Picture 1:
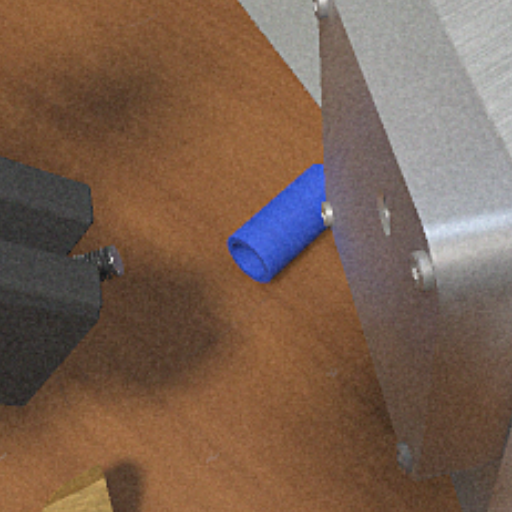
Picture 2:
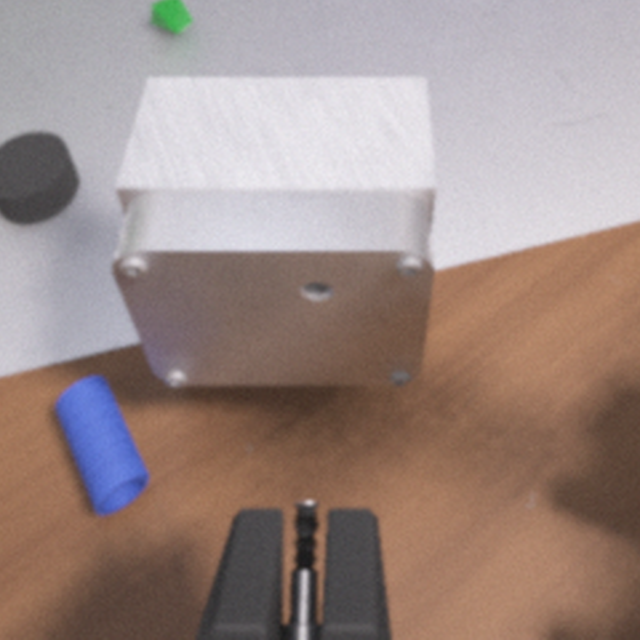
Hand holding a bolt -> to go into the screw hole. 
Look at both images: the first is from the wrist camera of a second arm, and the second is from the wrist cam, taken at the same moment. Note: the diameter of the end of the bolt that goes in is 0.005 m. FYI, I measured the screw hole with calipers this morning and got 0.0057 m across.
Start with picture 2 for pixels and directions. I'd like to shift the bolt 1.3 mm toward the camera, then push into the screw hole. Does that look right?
No. That move goes the wrong way. Swing the bolt's tail end 11.3 degrees toward the camera, pivoting on its leading end. Shift the bolt 1.3 mm away from the camera. Then push it straight in.
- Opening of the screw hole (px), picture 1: (383, 212)
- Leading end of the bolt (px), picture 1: (117, 259)
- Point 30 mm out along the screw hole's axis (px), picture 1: (187, 251)
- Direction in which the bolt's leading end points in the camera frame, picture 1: [0.95, -0.32, -0.04]
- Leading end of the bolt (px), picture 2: (307, 503)
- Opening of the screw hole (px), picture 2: (317, 291)
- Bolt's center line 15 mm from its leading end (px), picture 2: (303, 614)
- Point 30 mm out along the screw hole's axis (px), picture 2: (310, 442)
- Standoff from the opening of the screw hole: 40.1 mm
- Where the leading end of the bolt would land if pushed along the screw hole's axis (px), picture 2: (316, 288)
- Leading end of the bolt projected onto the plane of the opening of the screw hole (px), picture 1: (383, 206)
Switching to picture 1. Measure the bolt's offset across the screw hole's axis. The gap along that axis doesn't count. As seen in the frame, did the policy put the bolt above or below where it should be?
Above
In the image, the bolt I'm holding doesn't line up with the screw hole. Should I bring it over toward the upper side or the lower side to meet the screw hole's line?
lower
